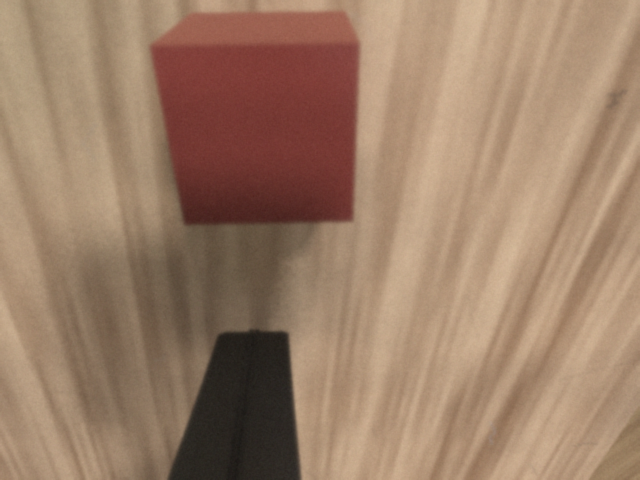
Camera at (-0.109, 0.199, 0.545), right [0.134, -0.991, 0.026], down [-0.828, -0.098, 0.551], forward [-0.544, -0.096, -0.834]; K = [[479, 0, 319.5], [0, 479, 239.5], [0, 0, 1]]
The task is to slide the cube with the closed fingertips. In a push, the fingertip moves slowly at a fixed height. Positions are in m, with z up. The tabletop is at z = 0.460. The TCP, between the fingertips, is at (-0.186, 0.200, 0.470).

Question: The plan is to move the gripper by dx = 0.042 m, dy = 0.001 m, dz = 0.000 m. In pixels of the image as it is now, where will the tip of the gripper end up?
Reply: (265, 162)

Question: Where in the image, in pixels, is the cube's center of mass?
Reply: (268, 112)

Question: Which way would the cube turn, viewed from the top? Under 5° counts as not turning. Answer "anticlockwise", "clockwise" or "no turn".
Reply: no turn

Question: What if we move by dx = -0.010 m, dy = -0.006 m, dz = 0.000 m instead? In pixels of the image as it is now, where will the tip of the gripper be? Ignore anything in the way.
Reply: (278, 376)
